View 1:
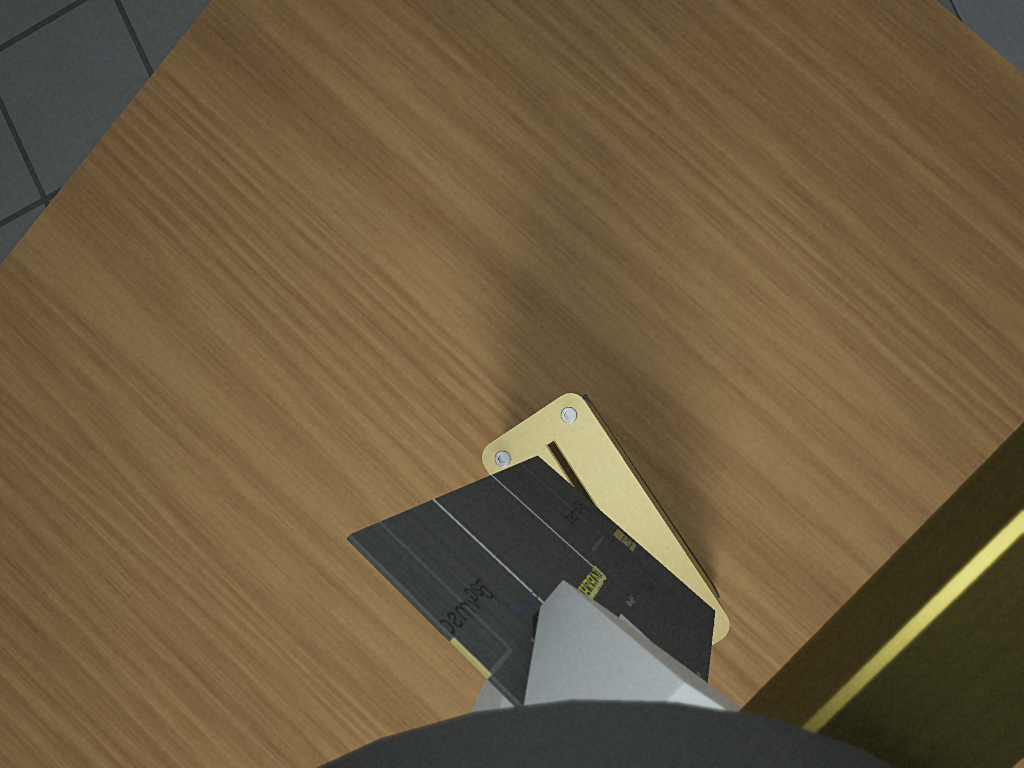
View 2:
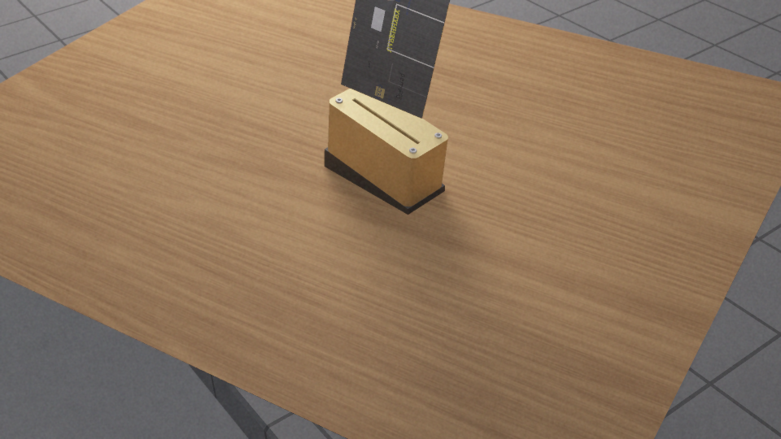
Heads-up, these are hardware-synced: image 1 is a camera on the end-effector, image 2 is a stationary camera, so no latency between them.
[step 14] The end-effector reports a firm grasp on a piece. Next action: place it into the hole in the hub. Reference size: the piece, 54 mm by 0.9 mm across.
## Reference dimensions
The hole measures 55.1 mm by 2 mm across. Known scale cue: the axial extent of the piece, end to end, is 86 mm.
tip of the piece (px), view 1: (622, 531)
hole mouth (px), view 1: (607, 531)
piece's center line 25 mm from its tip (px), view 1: (601, 558)
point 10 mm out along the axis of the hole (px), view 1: (605, 536)
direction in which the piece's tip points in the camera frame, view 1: [0.32, -0.02, 0.95]
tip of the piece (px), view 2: (380, 101)
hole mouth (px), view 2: (385, 120)
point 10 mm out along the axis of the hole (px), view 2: (386, 107)
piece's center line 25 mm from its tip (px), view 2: (388, 63)
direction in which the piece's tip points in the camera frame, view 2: [-0.18, 0.79, 0.58]
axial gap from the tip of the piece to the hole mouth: 16.4 mm
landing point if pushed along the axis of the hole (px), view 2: (379, 123)
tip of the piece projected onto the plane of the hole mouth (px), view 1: (623, 522)
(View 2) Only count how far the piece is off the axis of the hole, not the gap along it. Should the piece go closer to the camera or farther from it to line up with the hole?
Farther
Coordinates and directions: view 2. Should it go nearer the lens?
No
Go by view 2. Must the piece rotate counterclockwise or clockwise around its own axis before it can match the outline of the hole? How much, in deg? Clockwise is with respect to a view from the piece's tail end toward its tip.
17° clockwise
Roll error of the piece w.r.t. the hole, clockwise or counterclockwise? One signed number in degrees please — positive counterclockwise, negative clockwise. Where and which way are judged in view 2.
17
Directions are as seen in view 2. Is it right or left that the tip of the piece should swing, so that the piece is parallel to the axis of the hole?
right
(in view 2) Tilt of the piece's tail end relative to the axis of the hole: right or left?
right
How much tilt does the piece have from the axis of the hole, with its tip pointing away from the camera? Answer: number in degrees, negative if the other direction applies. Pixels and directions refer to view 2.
-7
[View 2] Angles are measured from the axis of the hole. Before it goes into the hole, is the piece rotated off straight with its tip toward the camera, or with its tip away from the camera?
It's rotated with its tip toward the camera.
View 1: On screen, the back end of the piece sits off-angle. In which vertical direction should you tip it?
Up
